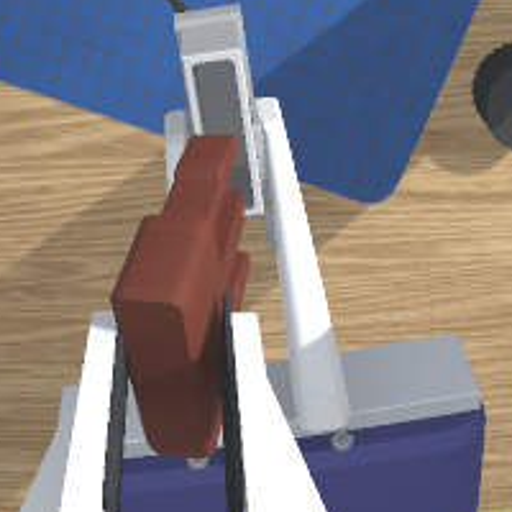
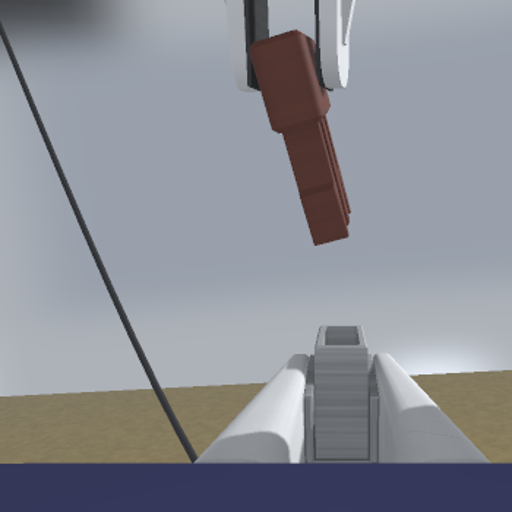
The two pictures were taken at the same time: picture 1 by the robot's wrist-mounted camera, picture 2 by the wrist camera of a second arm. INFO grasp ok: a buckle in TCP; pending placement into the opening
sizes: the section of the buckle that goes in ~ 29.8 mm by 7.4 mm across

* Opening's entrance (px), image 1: (224, 138)
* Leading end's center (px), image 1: (222, 202)
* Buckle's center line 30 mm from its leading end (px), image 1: (180, 336)
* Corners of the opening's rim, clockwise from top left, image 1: (190, 64), (233, 58), (255, 209), (214, 214)
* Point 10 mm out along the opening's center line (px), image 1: (225, 158)
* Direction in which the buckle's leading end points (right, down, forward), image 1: [0.24, -0.60, 0.76]
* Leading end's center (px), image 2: (333, 227)
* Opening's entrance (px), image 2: (341, 334)
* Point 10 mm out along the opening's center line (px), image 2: (340, 291)
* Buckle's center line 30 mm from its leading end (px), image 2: (295, 87)
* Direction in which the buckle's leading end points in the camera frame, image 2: [0.27, 0.89, 0.36]
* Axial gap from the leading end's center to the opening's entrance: 24.5 mm
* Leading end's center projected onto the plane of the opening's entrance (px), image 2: (334, 335)
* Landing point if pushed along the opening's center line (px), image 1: (218, 149)
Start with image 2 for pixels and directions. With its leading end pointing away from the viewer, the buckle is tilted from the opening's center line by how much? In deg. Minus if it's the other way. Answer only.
13
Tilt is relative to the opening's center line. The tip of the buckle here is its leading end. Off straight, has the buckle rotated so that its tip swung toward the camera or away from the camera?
Away from the camera
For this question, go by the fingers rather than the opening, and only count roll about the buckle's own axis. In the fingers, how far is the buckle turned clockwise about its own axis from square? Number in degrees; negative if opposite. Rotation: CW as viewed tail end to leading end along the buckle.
-8
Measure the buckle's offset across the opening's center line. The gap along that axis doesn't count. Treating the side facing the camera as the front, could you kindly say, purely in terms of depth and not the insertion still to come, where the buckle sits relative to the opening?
In front of it
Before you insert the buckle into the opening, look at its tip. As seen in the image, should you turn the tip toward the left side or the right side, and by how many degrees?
The left side, 15 degrees
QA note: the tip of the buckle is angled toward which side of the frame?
Right
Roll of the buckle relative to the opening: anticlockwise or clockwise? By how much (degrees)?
Clockwise, 3°
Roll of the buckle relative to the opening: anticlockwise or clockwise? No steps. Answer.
Clockwise
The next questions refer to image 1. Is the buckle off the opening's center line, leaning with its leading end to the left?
No
